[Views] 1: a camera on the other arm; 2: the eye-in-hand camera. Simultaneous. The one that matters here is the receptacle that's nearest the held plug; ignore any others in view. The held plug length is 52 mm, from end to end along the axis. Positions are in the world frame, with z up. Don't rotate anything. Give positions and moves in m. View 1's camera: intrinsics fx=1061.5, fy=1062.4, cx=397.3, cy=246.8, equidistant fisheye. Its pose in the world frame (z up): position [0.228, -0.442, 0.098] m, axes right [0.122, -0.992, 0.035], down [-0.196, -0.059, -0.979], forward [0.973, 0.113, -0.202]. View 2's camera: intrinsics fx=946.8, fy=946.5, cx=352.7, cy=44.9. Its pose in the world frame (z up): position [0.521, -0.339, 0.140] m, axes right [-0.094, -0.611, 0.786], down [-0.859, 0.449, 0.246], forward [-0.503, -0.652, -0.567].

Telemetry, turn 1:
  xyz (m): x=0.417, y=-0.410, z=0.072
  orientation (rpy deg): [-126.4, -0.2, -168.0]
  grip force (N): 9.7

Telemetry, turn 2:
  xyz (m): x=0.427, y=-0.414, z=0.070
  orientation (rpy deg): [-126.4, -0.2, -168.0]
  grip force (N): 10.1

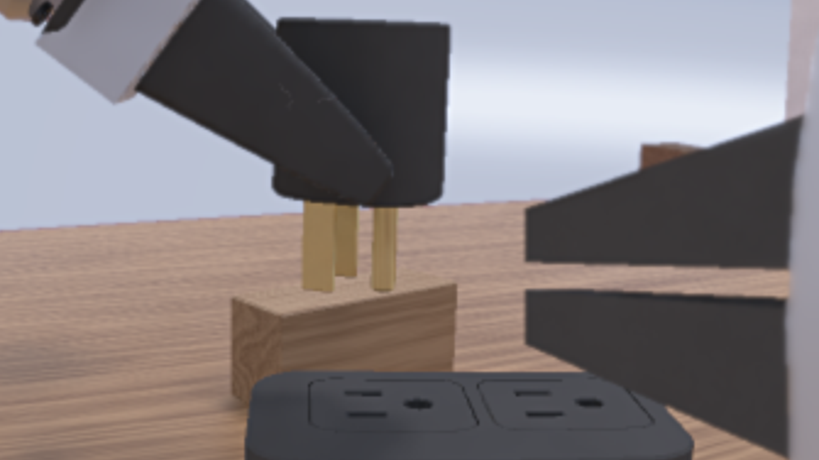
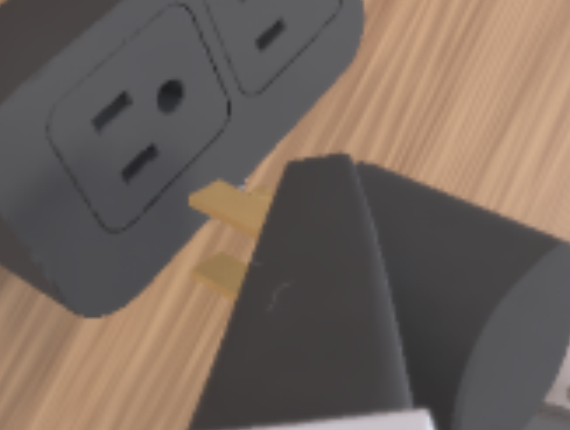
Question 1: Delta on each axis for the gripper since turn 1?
x=0.010, y=-0.004, z=-0.002

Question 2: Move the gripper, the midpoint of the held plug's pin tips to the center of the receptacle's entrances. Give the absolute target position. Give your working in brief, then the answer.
Now at x=0.427, y=-0.414, z=0.070
Move by x=0.005, y=-0.007, z=-0.025
x: 0.427 + 0.005 = 0.432
y: -0.414 - 0.007 = -0.421
z: 0.070 - 0.025 = 0.045
So: x=0.432, y=-0.421, z=0.045

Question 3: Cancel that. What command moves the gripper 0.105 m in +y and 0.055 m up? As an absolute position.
x=0.427, y=-0.309, z=0.125

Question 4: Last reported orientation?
[-126.4, -0.2, -168.0]
